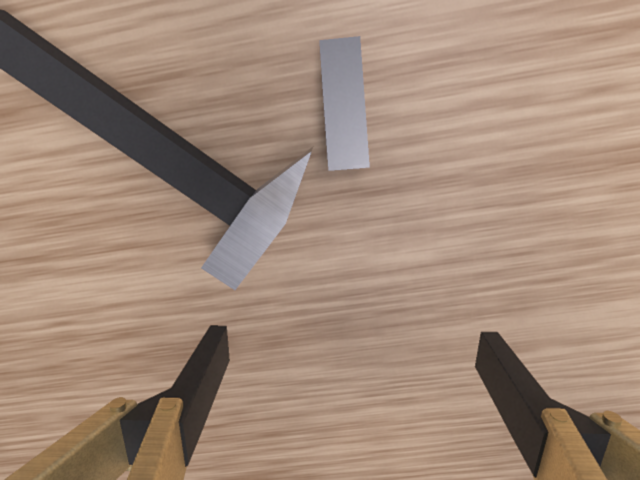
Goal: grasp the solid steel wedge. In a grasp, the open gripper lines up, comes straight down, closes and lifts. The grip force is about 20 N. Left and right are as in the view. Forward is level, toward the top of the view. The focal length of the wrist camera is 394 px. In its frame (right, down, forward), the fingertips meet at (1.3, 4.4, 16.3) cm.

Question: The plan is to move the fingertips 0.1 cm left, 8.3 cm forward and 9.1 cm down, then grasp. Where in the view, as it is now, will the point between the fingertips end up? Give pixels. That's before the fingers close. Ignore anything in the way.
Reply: (346, 123)

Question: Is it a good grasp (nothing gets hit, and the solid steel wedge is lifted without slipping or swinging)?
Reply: No
